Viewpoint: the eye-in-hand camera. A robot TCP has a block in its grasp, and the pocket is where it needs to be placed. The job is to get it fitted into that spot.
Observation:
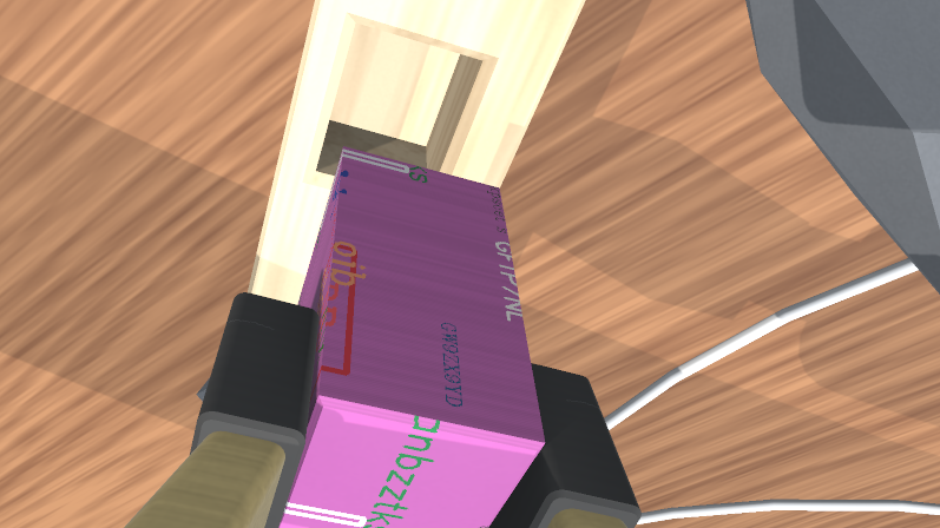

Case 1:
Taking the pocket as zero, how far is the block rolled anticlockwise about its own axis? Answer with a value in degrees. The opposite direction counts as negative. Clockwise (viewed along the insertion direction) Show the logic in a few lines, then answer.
Across its tip, its midline runs from (322, 231) to (458, 264)
Matched to the pocket, that would run from (322, 231) to (458, 264)
So it's rolled about 0°
Answer: 0
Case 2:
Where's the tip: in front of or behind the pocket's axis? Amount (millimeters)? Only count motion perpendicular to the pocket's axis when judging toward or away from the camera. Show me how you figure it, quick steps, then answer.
Tip at (391, 248), pocket at (394, 124)
Gap along the axis ≈ 38.2 mm
Pushed straight in, it lands at (394, 125)
Its miss has a component of 1.5 px away from the viewer
Scale that way ≈ 5.06 px/mm
Offset = 1.5 / 5.06 = 0.3 mm
Answer: Behind, 0.3 mm
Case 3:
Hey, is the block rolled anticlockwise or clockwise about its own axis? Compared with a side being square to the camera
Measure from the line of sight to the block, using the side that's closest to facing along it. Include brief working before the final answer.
Across its tip, its midline runs from (322, 231) to (458, 264)
Square to the camera, that would run from (321, 247) to (462, 248)
So it's rolled about 17° clockwise
Answer: Clockwise
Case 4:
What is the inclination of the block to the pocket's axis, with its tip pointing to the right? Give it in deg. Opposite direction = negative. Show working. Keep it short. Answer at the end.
Tip at (391, 248)
30 mm back along its center line: (390, 396)
If it were straight, that would be at (388, 396)
The difference has a component of 2.0 px to the right
At about 8.41 px/mm, that's 2.0 / 8.41 = 0.2 mm
Its back end leans asin(0.2 / 30) = 0° that way
Answer: 0
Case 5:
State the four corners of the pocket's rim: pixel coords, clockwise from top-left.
(355, 27), (483, 65), (428, 206), (314, 176)
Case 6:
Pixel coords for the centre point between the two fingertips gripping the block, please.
(396, 397)
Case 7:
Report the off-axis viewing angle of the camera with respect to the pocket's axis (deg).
27 degrees
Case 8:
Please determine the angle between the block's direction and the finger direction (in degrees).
10 degrees
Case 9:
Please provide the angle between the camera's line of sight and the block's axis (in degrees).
36 degrees
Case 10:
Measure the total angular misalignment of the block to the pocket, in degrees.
0 degrees
